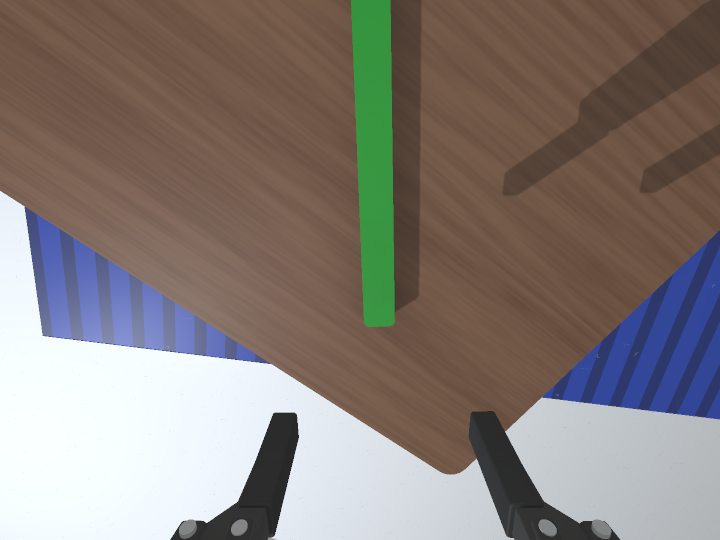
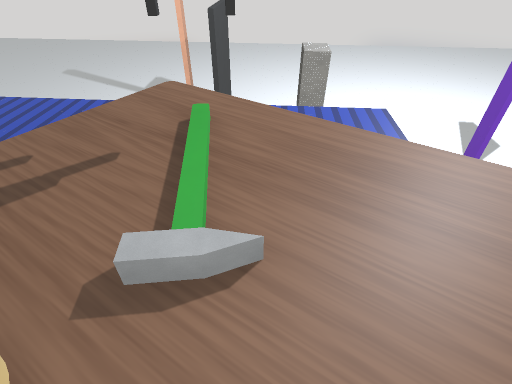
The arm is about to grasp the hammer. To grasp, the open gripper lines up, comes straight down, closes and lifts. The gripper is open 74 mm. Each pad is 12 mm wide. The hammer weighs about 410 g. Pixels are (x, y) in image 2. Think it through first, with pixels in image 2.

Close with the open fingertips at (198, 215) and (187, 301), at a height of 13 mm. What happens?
Way in: a finger hits the hammer at (189, 203).
Answer: A finger hits the hammer on the way in.
